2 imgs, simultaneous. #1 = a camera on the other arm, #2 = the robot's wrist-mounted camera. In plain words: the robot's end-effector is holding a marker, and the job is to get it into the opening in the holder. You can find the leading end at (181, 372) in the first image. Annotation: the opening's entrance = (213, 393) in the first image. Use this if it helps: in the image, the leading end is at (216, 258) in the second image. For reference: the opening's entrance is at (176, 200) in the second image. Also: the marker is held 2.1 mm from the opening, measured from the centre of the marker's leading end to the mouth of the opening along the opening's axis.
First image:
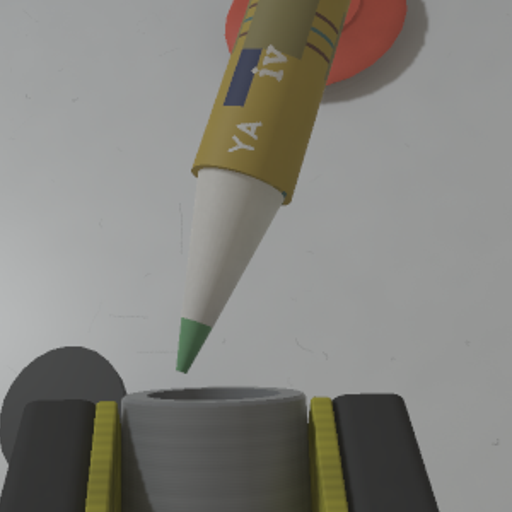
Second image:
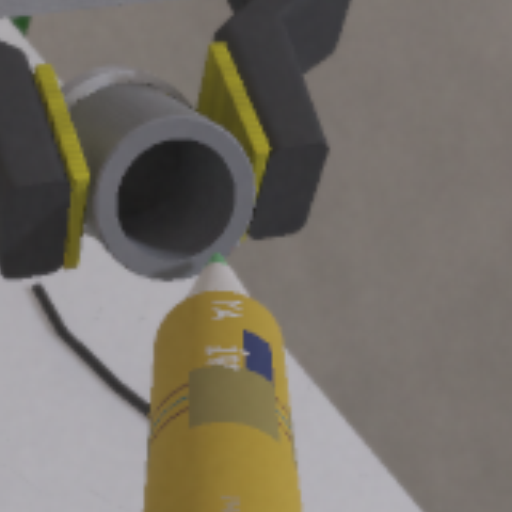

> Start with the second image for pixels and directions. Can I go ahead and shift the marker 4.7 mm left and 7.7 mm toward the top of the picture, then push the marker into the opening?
Not yet. Tilt the marker's back end 19 deg right and 6 deg toward the top of the picture, pivoting on its leading end. Then make that move, and push it straight in.
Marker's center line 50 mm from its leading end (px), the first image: (287, 41)
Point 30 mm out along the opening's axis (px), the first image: (208, 150)
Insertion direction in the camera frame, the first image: [0.02, 0.97, -0.24]
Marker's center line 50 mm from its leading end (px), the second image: (221, 456)
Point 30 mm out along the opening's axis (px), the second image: (260, 267)
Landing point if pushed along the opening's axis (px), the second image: (211, 253)
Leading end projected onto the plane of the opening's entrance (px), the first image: (181, 389)
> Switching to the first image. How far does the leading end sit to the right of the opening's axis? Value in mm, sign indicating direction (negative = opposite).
-4.0
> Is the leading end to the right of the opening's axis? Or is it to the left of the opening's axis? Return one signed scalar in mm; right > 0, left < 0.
-4.0
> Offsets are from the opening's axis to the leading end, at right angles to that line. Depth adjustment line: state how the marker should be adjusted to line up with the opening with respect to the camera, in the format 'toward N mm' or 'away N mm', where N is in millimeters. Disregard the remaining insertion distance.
toward 8.1 mm
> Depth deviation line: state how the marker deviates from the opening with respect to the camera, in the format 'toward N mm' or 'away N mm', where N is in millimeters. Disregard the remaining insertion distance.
away 8.1 mm
